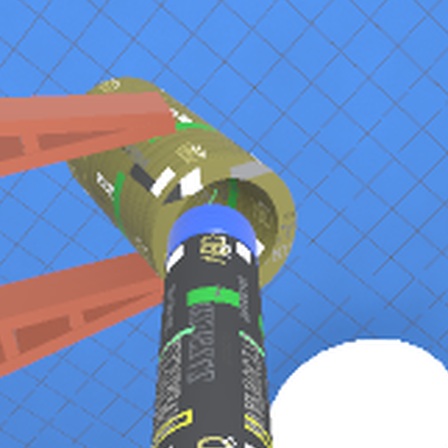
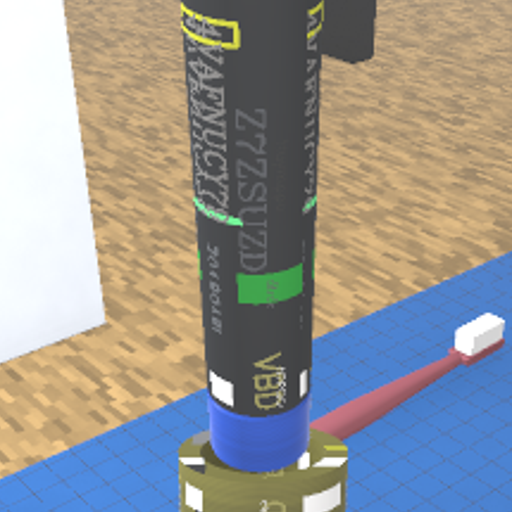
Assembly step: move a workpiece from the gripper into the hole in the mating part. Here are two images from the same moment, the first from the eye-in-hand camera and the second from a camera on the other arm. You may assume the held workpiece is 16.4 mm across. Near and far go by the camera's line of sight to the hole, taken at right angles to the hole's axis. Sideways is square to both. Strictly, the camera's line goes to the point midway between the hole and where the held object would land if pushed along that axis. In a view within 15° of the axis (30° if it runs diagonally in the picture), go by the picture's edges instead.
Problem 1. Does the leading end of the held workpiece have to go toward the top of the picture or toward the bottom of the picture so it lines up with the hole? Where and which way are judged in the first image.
Up
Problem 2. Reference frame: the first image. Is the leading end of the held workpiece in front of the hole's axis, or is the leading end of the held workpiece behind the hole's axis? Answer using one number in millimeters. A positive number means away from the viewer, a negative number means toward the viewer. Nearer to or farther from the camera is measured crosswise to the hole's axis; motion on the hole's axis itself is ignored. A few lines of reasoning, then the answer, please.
The first image: leading end at [212, 243], hole at [225, 234]
The second image: leading end at [260, 442], hole at [263, 450]
Let g be the gap along the axis, d the offset away from the first image's camera, and s the offset downward in the first image
s ≈ 3.0 mm
In the first image it looks -0.7 mm out along the axis: 0.52 g + 0.86 d - 0.01 s = -0.7
In the second image it looks 1.3 mm out along the axis: 0.94 g + 0.19 d - 0.29 s = 1.3
Solving: g = 2.8 mm, d = -2.5 mm
Answer: -2.5
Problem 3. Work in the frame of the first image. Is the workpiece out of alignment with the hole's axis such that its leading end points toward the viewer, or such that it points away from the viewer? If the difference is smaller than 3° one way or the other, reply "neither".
Away
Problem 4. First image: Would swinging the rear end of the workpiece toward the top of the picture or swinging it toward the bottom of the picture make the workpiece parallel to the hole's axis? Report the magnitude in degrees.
Up, 18°
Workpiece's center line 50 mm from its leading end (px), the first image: [212, 392]
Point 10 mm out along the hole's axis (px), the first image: [246, 254]
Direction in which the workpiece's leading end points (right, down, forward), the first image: [0.00, -0.55, 0.83]
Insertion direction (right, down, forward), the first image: [-0.37, -0.47, 0.80]
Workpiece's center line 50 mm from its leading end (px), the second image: [254, 153]
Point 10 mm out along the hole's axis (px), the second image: [263, 394]
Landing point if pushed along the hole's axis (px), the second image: [260, 458]
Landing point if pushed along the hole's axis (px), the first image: [206, 238]
